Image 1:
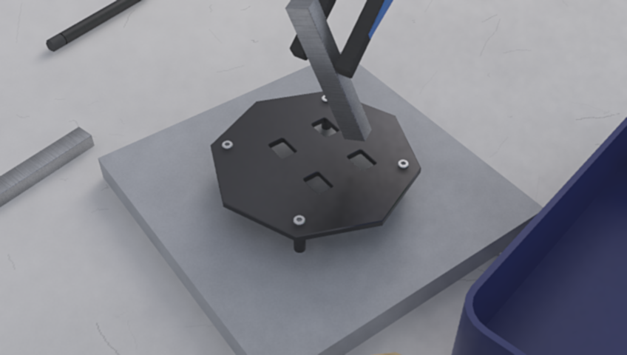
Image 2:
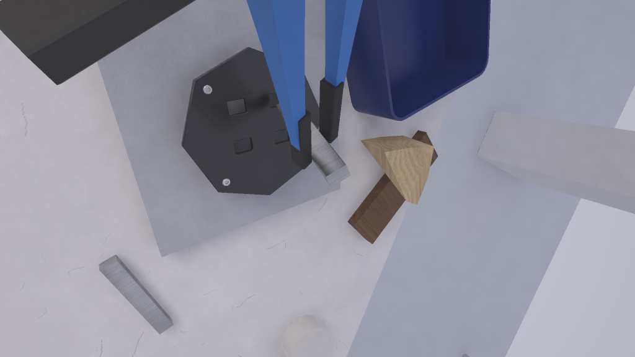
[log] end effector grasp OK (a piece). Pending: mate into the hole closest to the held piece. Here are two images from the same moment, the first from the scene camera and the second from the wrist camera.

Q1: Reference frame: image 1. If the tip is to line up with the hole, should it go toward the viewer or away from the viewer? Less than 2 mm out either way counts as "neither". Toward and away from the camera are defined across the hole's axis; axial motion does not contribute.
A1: neither
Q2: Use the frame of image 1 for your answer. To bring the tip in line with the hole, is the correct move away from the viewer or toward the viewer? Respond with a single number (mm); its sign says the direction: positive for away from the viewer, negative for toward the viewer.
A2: -0.8
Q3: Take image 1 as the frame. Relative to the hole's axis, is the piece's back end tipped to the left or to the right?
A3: Left
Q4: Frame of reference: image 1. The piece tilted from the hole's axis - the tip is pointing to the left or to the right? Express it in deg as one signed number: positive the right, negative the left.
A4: 20
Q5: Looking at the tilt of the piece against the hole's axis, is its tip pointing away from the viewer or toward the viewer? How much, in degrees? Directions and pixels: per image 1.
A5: Away, 3°
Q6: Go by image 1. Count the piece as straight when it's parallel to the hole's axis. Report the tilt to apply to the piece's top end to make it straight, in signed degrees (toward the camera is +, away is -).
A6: -3°
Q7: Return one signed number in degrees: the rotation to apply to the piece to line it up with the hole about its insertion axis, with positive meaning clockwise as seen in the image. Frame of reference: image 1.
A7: 26
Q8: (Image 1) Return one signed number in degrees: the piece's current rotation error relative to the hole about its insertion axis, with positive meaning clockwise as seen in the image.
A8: -26
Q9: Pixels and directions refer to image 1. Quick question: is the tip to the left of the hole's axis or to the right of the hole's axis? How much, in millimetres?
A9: Left, 2.3 mm
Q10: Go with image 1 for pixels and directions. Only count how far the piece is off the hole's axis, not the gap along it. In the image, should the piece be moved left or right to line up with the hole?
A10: Right
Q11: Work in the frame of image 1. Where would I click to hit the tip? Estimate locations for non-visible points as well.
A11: [357, 134]
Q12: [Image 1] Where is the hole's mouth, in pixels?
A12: [361, 159]
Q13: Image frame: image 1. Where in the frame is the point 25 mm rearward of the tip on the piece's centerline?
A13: [338, 90]
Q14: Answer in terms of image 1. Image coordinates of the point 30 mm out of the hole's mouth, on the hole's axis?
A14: [365, 105]
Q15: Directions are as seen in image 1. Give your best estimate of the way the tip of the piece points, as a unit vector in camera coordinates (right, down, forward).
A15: [0.34, 0.65, 0.68]
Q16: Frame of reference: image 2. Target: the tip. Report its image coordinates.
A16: [286, 105]
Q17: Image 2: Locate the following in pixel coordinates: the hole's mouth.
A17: [278, 99]
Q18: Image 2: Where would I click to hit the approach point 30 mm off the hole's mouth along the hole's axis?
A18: [304, 106]
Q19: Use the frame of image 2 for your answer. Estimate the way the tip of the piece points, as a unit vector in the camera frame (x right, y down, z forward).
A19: [-0.39, -0.60, 0.70]
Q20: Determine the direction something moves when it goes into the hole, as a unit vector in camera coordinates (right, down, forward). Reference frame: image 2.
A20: [-0.56, -0.30, 0.77]
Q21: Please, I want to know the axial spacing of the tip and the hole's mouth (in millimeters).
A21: 13.8 mm
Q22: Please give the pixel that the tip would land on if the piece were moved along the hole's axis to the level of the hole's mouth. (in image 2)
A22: [275, 102]
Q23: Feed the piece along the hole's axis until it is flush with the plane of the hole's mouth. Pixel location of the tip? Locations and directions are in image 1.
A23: [356, 158]
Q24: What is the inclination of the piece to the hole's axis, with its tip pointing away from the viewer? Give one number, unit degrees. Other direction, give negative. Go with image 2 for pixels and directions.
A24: 4
